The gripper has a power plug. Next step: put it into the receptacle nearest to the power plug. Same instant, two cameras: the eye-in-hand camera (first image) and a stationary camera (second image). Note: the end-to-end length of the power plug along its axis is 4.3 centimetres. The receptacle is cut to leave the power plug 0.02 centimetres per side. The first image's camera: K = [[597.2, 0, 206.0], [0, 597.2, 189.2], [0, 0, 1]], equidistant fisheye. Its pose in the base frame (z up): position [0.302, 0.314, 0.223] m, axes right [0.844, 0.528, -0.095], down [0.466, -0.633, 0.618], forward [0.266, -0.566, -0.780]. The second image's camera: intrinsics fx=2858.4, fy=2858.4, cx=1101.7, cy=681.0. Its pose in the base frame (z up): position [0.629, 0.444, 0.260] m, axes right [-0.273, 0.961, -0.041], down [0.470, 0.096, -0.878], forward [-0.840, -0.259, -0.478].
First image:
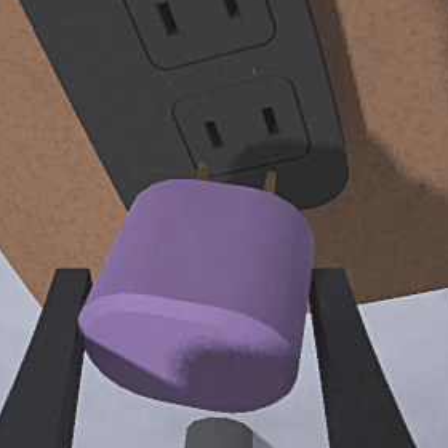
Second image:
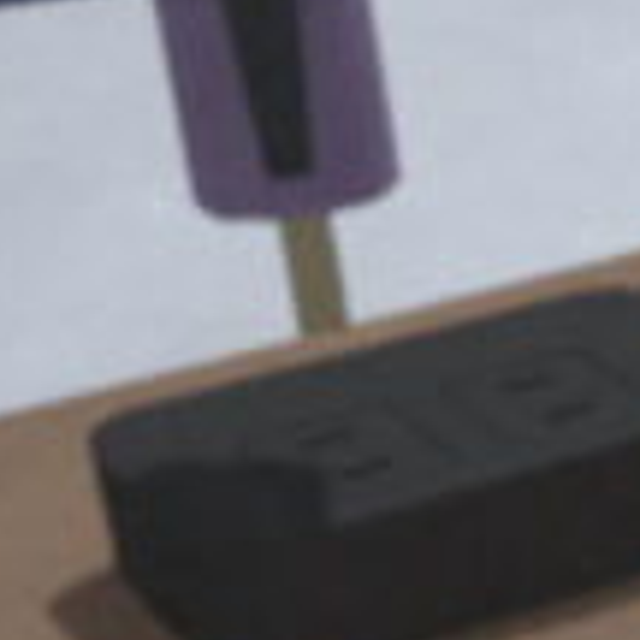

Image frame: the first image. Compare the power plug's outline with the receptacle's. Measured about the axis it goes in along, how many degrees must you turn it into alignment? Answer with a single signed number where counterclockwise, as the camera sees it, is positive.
+19.4 degrees
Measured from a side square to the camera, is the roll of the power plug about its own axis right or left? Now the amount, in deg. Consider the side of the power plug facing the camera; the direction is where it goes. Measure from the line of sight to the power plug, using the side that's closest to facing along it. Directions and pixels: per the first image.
left, 10.6°
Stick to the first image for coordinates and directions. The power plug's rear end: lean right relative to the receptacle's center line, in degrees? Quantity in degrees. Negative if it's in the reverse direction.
-6.9
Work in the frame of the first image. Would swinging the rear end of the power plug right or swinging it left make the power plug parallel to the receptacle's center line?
right
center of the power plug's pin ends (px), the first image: (237, 179)
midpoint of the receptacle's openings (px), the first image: (242, 129)
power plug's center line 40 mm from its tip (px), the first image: (187, 350)
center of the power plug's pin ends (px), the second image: (323, 319)
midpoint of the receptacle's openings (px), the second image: (346, 453)
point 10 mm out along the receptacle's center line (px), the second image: (333, 380)
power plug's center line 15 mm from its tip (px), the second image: (301, 200)
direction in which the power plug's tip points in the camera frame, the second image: [0.08, 0.92, 0.37]
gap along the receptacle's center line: 18.1 mm
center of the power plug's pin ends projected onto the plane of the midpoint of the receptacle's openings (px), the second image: (348, 452)
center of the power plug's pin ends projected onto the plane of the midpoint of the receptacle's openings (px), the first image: (242, 128)
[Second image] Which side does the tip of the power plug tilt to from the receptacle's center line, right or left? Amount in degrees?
right, 0.3°
